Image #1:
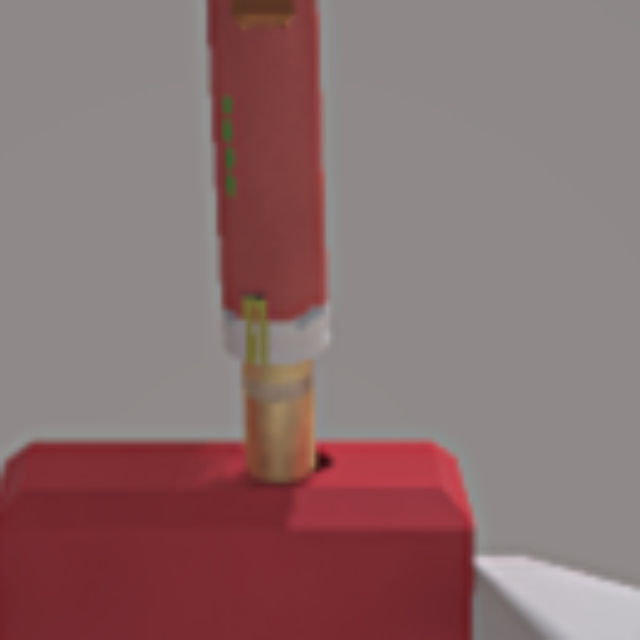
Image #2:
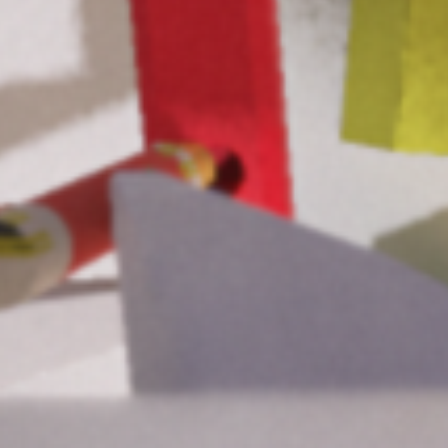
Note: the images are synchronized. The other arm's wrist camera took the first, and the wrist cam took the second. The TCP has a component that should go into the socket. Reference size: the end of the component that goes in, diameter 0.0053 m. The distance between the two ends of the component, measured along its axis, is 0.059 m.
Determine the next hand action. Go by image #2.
Tilt the component's rear end 10° to the right, pivoting on its tip. Move the component 2.9 mm to the right and 0.7 mm toward the bottom of the picture. Then guide it straight in.
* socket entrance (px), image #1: [293, 460]
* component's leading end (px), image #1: [281, 465]
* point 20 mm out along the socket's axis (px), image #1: [294, 203]
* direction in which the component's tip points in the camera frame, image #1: [0.04, 0.86, 0.51]
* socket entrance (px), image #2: [218, 173]
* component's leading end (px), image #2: [191, 167]
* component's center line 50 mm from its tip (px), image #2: [33, 245]
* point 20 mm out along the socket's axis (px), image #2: [199, 207]
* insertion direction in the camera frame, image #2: [0.18, -0.20, 0.96]
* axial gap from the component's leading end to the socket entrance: 0.6 mm
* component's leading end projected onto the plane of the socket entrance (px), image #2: [192, 166]
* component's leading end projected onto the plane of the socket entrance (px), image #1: [281, 472]
